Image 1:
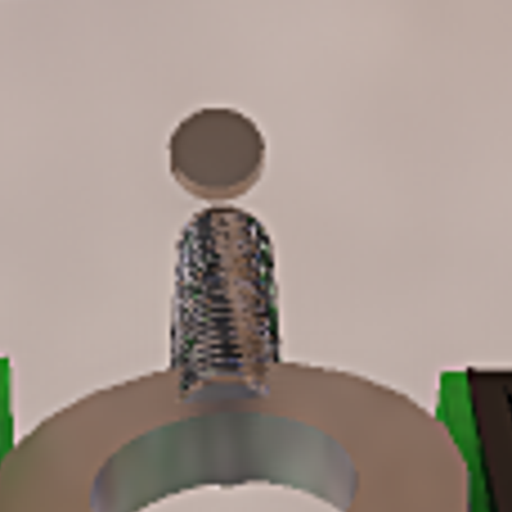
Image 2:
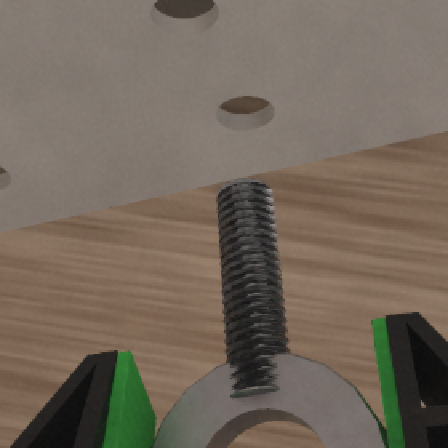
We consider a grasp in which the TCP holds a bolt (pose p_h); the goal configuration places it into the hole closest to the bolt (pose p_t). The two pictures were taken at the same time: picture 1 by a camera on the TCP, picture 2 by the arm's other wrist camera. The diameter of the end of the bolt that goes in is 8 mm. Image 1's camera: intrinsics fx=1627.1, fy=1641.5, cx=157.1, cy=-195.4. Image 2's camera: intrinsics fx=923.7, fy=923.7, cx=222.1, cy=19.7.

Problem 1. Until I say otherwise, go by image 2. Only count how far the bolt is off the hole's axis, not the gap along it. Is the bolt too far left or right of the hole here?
left

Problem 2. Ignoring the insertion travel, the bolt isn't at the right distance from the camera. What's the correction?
Move it farther from the camera.
